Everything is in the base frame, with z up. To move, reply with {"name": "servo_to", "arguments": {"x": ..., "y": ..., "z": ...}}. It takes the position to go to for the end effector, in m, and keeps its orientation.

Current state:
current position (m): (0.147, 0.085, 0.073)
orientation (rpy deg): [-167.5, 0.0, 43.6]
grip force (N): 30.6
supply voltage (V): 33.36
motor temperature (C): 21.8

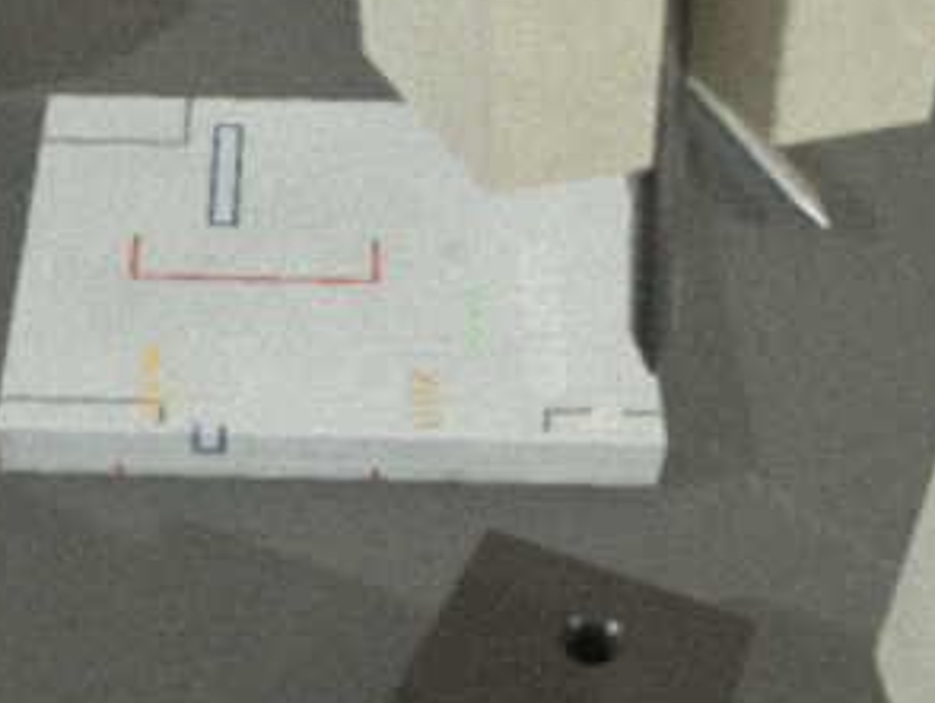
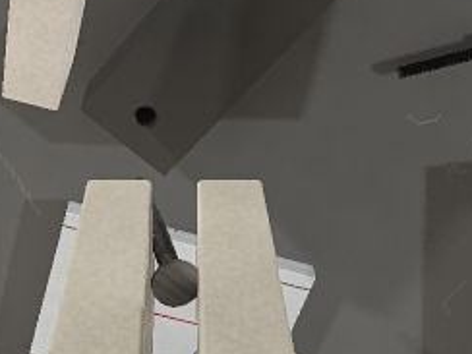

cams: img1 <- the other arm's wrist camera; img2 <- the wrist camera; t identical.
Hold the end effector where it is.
{"name": "servo_to", "arguments": {"x": 0.147, "y": 0.085, "z": 0.073}}
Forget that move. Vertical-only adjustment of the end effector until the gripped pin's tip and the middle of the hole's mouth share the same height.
{"name": "servo_to", "arguments": {"x": 0.147, "y": 0.085, "z": 0.043}}
